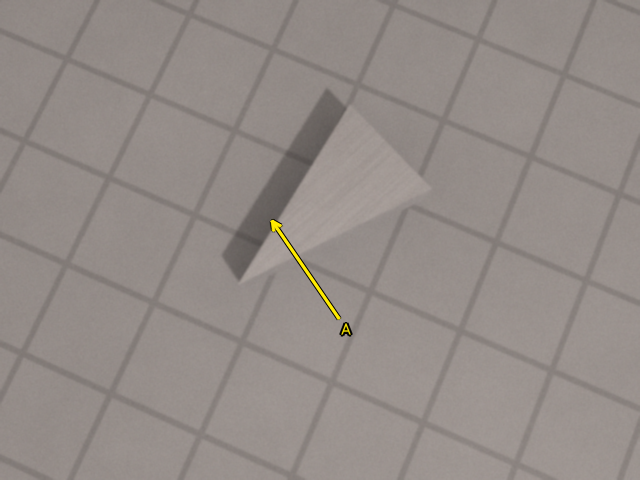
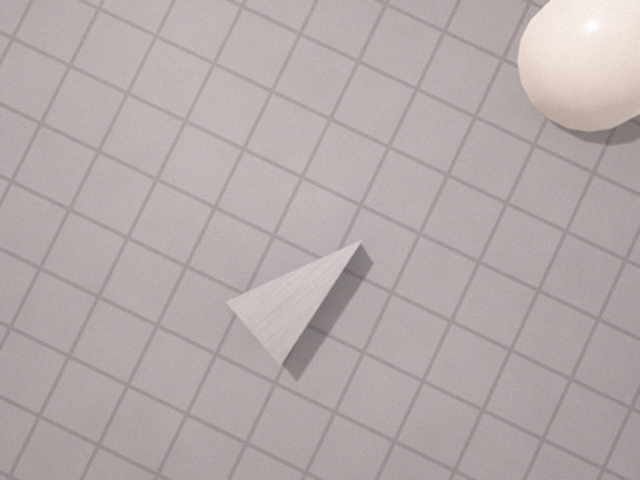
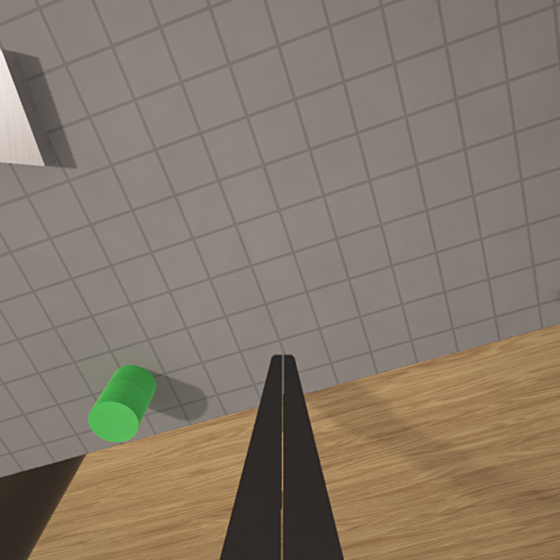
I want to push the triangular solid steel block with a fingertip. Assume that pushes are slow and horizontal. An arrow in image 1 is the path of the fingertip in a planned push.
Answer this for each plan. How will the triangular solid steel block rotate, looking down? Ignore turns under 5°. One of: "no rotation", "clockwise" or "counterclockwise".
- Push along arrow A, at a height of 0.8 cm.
clockwise
